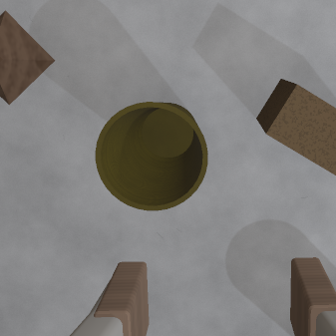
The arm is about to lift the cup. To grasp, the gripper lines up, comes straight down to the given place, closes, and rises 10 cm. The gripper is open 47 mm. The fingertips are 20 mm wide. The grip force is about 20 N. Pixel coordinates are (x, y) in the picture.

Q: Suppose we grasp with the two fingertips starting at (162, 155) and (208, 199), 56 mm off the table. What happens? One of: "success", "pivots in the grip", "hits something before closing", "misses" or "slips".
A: success
